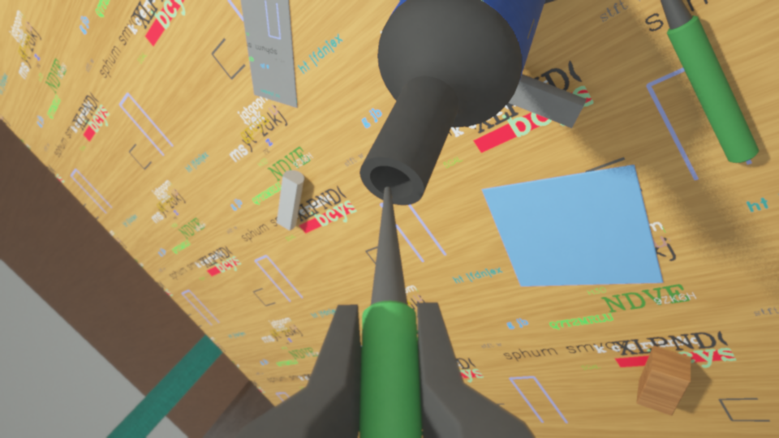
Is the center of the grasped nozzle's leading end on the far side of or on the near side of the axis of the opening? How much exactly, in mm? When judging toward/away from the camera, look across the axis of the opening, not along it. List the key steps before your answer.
Tip at [387, 189], opening at [391, 182]
Gap along the axis ≈ 5.8 mm
Pushed straight in, it lands at [394, 174]
Its miss has a component of 8.7 px to the near side
Scale that way ≈ 2.17 px/mm
Offset = 8.7 / 2.17 = 4.0 mm
Final answer: 4.0 mm to the near side
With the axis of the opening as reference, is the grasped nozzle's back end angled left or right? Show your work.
Tip at [387, 189]
50 mm back along its center line: [389, 365]
If it were straight, that would be at [309, 353]
The difference has a component of 76.9 px right
At about 4.6 px/mm, that's 76.9 / 4.6 = 16.7 mm
Its back end leans asin(16.7 / 50) = 20° that way, so its tip points left
Final answer: right
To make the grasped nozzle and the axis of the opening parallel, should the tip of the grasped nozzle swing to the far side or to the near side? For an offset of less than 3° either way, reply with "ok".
near side
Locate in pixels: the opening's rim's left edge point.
[370, 172]
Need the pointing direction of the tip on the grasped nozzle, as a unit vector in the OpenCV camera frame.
[-0.01, -0.80, 0.60]
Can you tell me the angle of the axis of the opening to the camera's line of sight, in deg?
52
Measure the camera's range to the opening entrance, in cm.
13.9 cm
